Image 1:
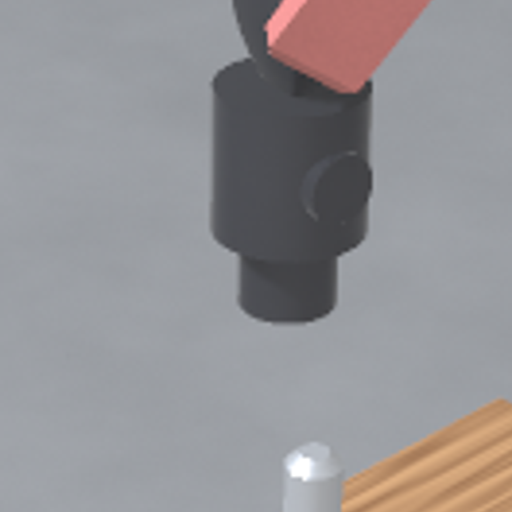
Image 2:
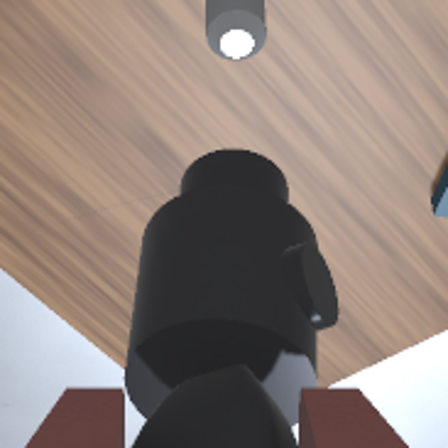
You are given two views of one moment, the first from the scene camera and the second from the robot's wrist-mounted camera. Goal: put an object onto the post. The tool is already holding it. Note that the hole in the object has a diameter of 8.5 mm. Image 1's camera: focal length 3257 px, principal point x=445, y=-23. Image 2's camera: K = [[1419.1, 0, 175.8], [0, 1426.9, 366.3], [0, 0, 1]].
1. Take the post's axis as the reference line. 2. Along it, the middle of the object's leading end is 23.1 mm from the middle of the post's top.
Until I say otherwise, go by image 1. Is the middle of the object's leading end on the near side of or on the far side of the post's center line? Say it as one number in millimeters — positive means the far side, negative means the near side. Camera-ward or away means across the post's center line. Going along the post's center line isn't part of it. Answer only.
0.3
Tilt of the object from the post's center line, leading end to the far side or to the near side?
Near side
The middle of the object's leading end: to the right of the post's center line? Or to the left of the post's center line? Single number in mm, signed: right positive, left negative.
-4.3
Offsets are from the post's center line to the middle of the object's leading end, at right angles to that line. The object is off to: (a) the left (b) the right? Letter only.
a
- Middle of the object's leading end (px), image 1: x=287, y=302
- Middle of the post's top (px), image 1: x=314, y=451
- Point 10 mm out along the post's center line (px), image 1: x=316, y=388
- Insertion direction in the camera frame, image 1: [-0.05, 0.90, 0.43]
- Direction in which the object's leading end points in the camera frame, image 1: [-0.04, 0.93, 0.36]
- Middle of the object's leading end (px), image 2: x=234, y=189
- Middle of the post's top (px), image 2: x=236, y=43
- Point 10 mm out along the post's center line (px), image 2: x=239, y=92
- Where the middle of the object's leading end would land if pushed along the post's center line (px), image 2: x=229, y=70
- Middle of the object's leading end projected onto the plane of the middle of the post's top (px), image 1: x=282, y=449
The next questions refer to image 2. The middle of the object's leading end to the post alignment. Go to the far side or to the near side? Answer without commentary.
Near side
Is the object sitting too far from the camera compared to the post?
Yes
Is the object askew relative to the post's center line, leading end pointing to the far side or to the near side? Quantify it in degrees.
0.5 degrees to the far side
